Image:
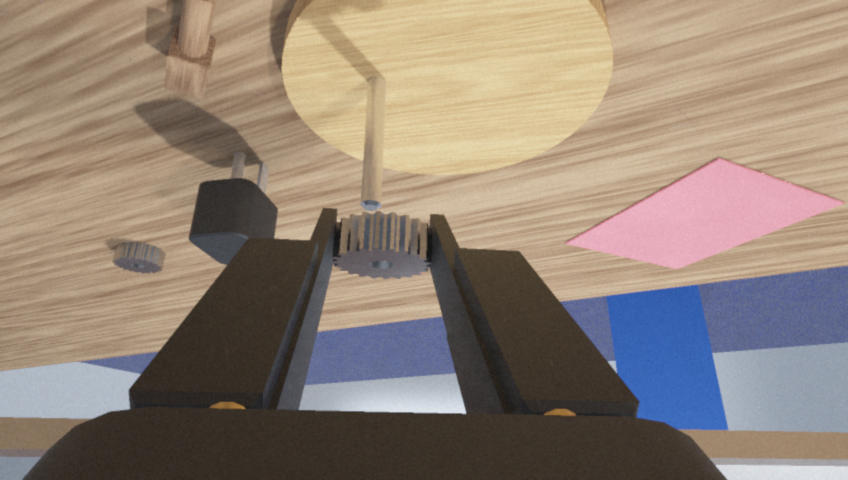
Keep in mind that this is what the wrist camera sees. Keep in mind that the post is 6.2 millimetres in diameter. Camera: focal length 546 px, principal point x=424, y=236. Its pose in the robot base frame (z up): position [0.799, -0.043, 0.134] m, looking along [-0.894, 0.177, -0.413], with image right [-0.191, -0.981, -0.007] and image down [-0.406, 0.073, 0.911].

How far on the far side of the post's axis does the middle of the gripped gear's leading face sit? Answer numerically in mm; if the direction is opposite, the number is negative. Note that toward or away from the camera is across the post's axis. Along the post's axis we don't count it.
-3.6
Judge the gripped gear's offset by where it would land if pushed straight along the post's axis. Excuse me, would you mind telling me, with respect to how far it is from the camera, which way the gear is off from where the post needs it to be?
Too near the camera
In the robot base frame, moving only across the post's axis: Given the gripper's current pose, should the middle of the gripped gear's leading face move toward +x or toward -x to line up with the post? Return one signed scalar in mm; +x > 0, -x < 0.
-2.2
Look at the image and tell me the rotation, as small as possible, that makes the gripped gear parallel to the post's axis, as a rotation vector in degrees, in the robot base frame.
[2, 3, 0]
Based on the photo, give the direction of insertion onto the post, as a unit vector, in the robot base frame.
[0.00, 0.00, -1.00]
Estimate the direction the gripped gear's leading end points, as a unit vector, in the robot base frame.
[0.06, -0.03, -1.00]
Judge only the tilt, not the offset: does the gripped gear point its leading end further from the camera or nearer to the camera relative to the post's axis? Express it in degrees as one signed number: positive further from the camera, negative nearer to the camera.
-3.6
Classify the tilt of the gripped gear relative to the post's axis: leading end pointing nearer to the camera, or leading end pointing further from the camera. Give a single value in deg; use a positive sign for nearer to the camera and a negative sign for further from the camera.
3.6
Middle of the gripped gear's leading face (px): x=383, y=230
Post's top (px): x=370, y=207
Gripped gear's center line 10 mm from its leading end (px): x=381, y=263
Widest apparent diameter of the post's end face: 14 px
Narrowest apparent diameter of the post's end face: 6 px
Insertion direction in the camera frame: [0.01, -0.91, 0.41]
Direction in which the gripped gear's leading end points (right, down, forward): [0.02, -0.93, 0.36]
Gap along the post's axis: 9.0 mm
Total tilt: 3.7°
